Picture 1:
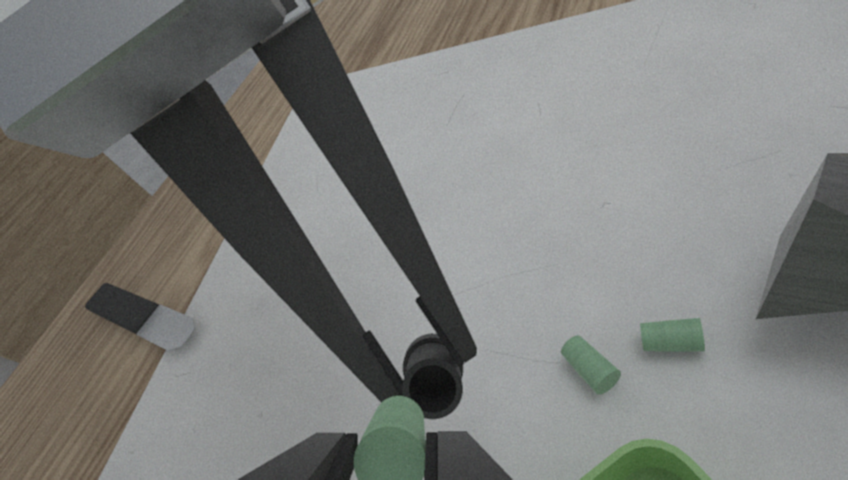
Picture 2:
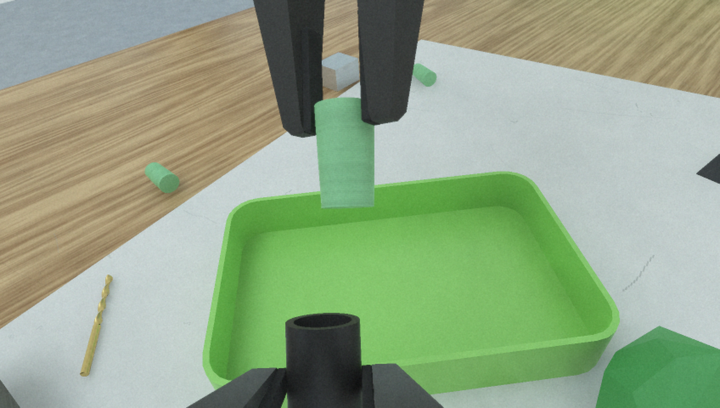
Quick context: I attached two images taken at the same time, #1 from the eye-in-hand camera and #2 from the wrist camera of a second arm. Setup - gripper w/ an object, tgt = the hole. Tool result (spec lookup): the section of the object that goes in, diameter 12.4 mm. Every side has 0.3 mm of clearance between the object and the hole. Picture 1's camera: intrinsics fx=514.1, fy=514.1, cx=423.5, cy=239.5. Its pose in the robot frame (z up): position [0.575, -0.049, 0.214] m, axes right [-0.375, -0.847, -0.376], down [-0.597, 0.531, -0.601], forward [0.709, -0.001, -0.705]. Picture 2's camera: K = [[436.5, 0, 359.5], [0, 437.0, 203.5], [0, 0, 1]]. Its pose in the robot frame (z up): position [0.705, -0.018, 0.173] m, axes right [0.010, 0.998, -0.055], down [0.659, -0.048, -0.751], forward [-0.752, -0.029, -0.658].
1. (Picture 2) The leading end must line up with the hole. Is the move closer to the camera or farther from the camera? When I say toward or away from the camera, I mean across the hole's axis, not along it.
Farther
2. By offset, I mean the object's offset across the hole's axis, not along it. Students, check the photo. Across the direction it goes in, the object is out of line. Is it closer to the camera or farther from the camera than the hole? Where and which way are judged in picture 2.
Closer
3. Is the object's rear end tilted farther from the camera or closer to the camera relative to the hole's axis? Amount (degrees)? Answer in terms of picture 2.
0°
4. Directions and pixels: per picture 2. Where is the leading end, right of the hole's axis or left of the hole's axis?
Right
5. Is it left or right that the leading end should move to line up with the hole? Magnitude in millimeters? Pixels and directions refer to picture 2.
6 mm left
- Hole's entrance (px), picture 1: [432, 388]
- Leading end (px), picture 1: [398, 421]
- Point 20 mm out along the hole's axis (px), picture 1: [432, 412]
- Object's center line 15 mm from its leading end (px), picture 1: [393, 447]
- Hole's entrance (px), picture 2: [322, 320]
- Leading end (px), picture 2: [347, 207]
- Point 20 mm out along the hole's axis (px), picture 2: [320, 230]
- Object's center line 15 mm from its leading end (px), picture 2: [345, 138]
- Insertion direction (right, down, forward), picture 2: [0.04, 1.00, -0.04]
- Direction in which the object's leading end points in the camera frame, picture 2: [0.04, 1.00, -0.04]
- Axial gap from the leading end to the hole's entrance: 25 mm
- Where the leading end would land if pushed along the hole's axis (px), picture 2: [351, 323]
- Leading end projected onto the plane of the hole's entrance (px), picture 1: [405, 390]
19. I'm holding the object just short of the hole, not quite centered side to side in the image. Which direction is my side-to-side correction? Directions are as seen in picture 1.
Rightward.
